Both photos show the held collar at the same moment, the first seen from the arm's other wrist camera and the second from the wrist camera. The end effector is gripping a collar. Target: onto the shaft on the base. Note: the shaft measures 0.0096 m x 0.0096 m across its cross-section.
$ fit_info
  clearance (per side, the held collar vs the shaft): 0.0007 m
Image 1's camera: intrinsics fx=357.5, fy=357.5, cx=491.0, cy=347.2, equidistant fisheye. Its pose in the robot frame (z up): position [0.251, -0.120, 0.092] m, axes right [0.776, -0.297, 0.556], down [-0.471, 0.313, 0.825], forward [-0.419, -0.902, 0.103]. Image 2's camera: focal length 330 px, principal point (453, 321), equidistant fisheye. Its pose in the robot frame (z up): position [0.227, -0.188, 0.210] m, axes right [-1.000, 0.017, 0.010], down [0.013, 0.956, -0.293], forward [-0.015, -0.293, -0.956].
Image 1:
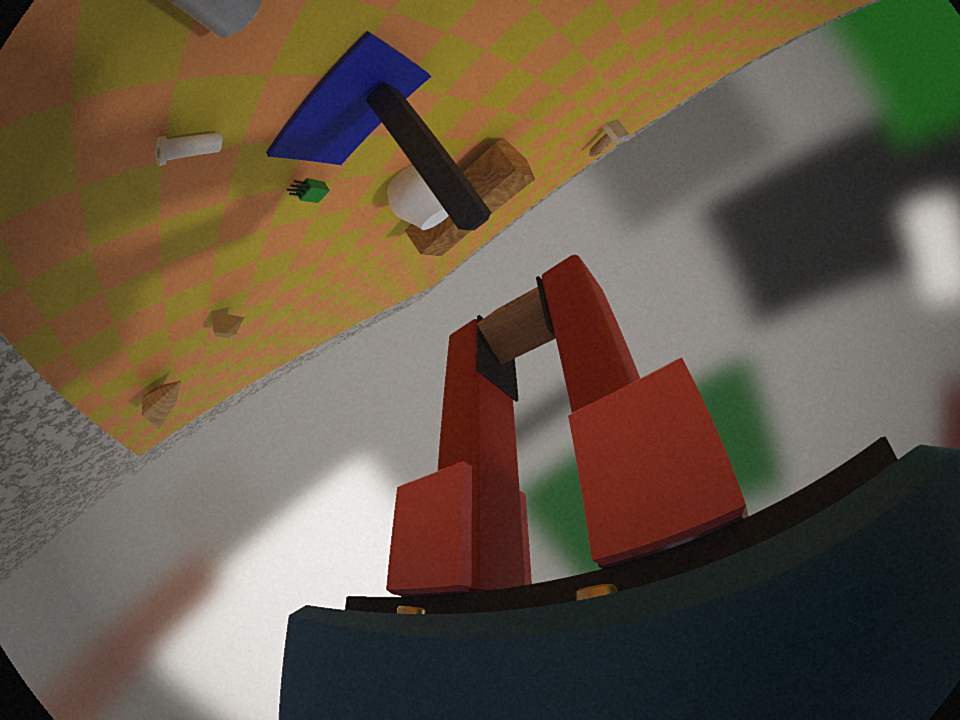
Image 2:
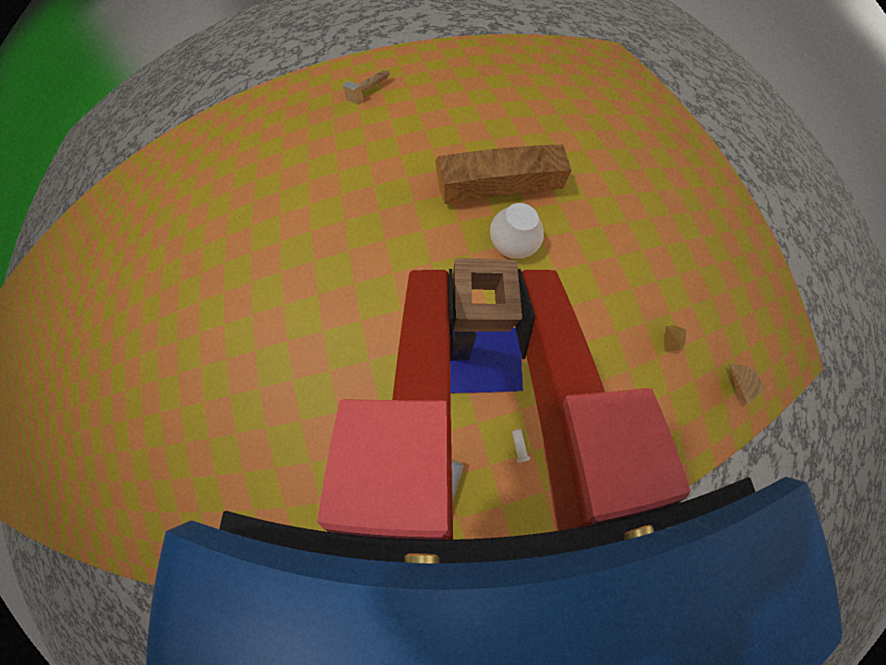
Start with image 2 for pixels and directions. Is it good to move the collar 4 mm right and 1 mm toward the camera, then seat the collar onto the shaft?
No. That move goes the wrong way. Tilt the collar's back end 4° left, pivoting on its leading end. Shift the collar 4 mm left and 1 mm toward the camera. Then slide it straight on.
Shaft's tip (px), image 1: (478, 225)
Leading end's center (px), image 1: (513, 301)
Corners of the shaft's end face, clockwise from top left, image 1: (468, 230), (482, 219), (488, 220), (474, 230)
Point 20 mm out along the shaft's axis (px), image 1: (513, 276)
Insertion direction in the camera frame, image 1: [-0.56, -0.82, -0.10]
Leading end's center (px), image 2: (481, 303)
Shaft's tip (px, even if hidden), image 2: (465, 324)
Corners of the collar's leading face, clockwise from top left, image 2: (451, 276), (507, 277), (511, 331), (452, 331)
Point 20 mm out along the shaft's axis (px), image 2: (468, 309)
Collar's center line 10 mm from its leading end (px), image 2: (485, 293)
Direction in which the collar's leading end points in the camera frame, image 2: [-0.08, 0.29, 0.95]
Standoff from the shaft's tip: 27 mm
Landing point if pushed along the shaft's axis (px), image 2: (475, 323)
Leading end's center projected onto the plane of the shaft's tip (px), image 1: (467, 233)

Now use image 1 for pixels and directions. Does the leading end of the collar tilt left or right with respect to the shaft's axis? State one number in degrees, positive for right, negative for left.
+4
